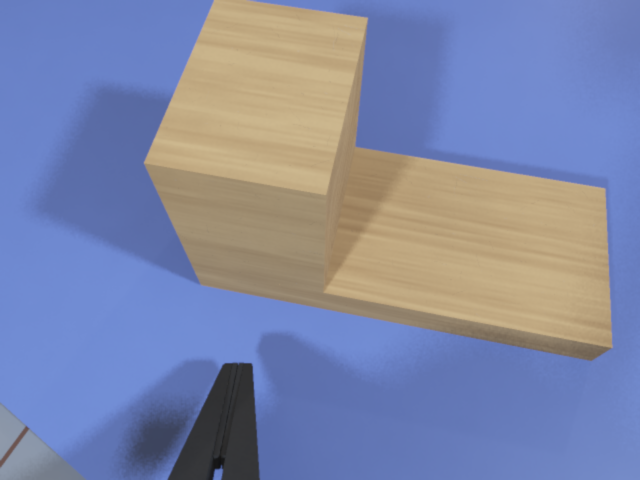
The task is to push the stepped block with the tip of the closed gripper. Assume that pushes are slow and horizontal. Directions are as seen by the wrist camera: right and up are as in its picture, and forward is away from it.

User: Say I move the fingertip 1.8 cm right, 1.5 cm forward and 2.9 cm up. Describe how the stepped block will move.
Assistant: It slides along with almost no turn.

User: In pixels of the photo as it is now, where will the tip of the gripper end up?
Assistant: (307, 257)
